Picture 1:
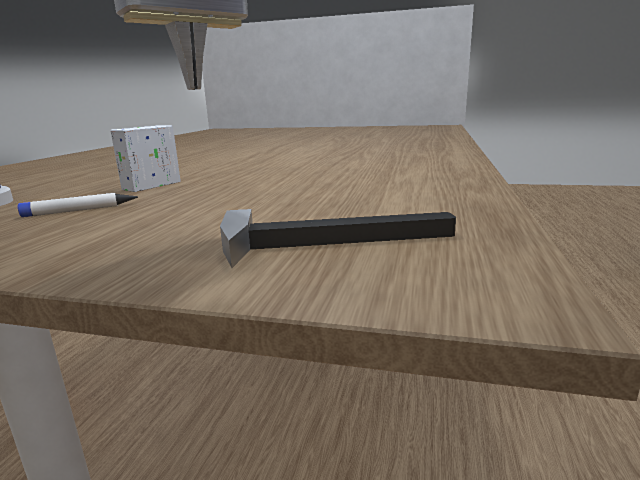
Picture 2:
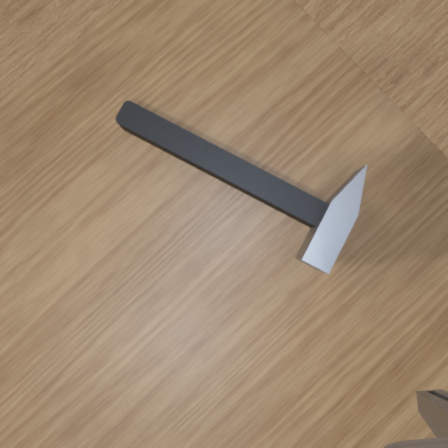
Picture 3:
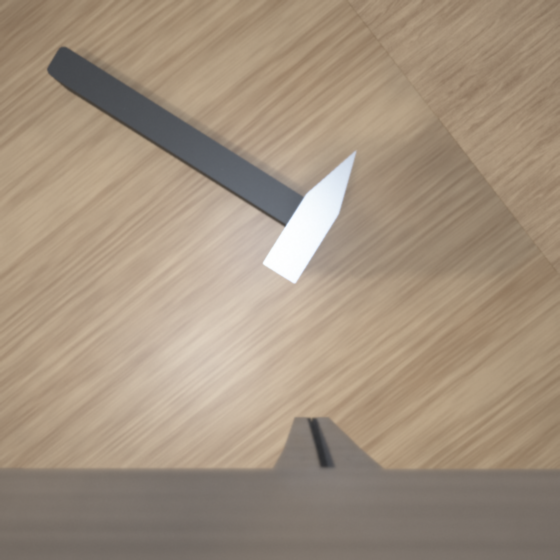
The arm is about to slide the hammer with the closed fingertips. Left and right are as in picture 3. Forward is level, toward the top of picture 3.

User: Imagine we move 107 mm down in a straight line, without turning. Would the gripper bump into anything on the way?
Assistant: No
